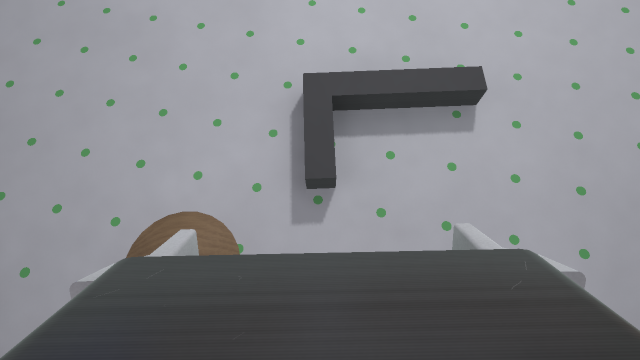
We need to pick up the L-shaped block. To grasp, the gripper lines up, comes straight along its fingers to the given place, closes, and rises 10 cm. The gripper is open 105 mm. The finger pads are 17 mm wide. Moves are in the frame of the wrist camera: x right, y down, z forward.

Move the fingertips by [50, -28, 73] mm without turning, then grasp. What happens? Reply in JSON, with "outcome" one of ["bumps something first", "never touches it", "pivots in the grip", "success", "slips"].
{"outcome": "bumps something first"}

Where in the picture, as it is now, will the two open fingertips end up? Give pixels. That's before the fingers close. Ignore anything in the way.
[319, 179] and [488, 176]

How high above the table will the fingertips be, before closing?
8 mm

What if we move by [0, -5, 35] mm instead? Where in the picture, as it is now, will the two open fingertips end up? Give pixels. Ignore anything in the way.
[221, 225] and [426, 221]

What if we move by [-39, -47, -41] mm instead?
[20, 117] and [374, 108]

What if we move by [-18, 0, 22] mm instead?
[176, 239] and [397, 234]

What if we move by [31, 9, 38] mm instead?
[283, 250] and [484, 246]

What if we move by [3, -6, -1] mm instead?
[206, 233] and [461, 228]

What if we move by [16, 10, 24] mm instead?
[247, 259] and [465, 254]

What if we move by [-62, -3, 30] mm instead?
[96, 230] and [305, 225]
